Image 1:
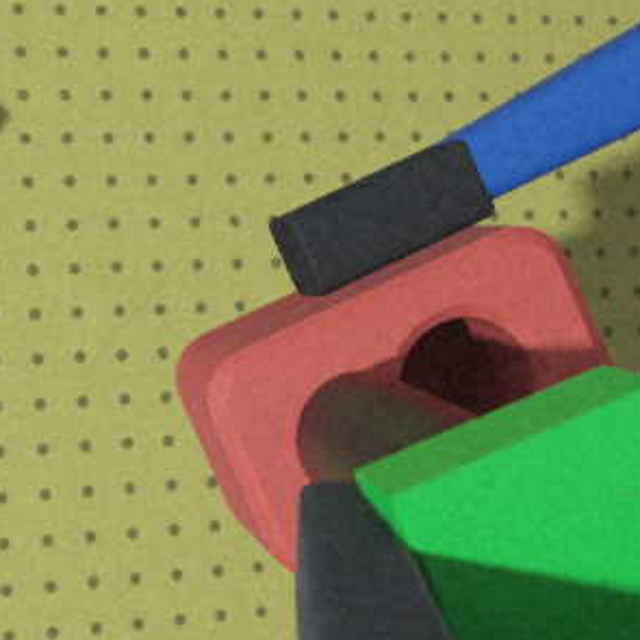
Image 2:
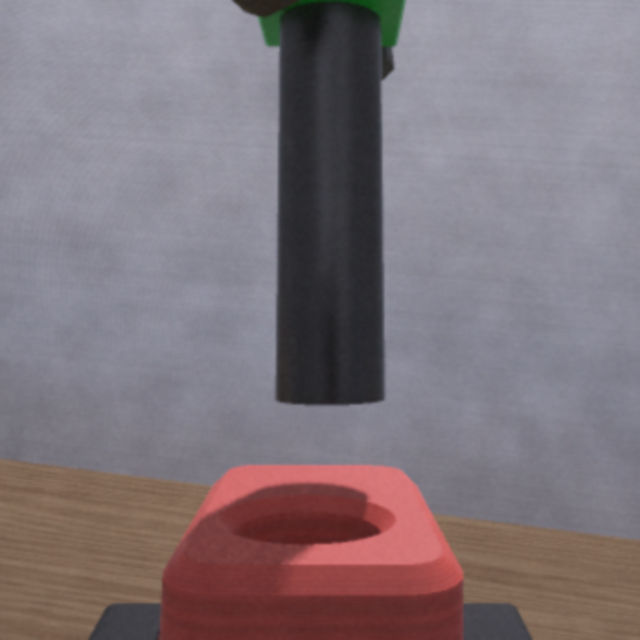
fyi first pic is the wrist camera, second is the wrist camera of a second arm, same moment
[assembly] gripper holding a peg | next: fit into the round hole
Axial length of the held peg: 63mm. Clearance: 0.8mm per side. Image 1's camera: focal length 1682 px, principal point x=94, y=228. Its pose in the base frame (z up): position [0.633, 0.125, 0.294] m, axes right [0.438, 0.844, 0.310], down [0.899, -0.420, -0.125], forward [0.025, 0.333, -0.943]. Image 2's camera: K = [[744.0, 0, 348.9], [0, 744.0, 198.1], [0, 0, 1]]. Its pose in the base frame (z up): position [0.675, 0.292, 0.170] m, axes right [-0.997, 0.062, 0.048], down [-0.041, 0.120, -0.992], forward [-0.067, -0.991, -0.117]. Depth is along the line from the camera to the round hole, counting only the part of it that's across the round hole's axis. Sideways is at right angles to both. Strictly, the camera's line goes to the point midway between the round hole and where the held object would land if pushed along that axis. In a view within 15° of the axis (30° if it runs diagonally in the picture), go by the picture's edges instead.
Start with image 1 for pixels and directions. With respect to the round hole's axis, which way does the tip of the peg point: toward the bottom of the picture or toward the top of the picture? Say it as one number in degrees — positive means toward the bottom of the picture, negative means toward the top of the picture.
-1

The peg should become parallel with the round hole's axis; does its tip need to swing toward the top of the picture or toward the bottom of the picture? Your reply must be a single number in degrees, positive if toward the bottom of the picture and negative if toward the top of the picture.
1

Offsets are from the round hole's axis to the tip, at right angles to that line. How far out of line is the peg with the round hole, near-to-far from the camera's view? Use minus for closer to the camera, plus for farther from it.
-12.5 mm
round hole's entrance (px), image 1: x=471, y=388
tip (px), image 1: x=362, y=437
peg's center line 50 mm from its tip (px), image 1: x=518, y=536
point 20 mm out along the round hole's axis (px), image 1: x=532, y=407
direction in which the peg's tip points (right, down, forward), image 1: [-0.08, -0.03, 1.00]
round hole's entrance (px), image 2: x=307, y=517
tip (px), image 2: x=330, y=399
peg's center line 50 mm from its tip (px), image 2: x=330, y=33
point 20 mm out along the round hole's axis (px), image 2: x=311, y=328
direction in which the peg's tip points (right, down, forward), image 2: [0.00, 0.99, -0.16]
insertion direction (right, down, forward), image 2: [-0.01, 0.99, -0.14]
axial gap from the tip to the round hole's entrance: 10.5 mm
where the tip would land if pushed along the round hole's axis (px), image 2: x=328, y=483
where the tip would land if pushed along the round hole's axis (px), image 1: x=339, y=425

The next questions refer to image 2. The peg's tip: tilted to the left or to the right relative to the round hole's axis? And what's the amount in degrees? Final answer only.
right, 1 degree
